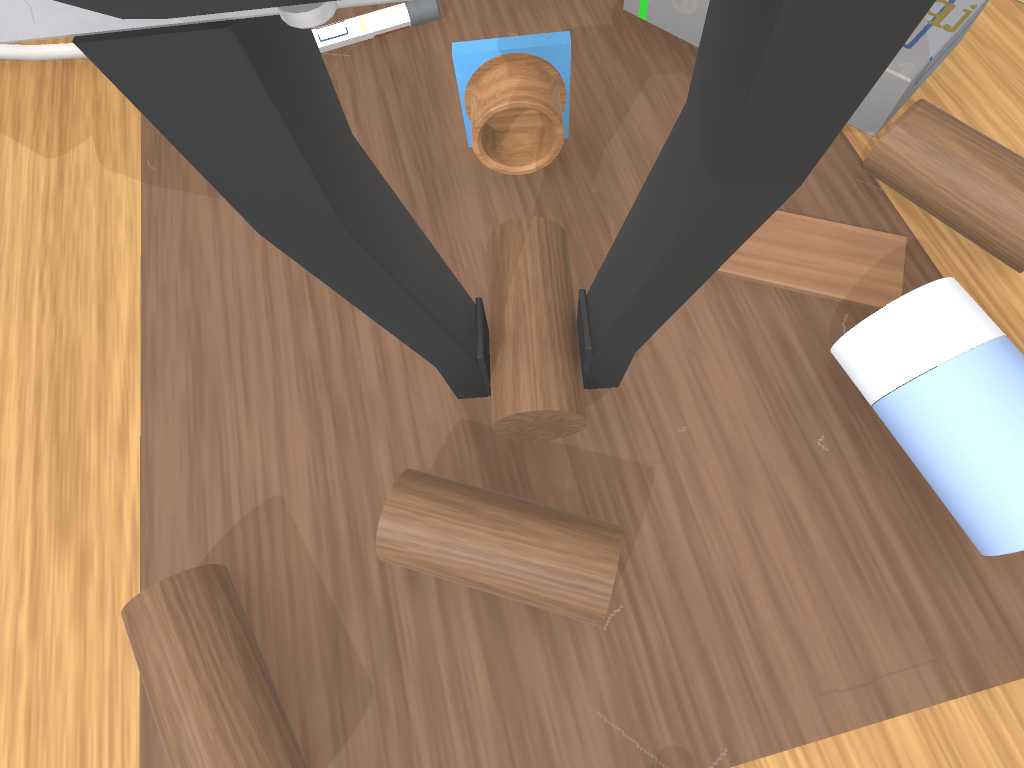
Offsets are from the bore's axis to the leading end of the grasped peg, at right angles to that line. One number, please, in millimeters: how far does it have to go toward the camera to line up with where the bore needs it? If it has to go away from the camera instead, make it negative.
-3.2 mm
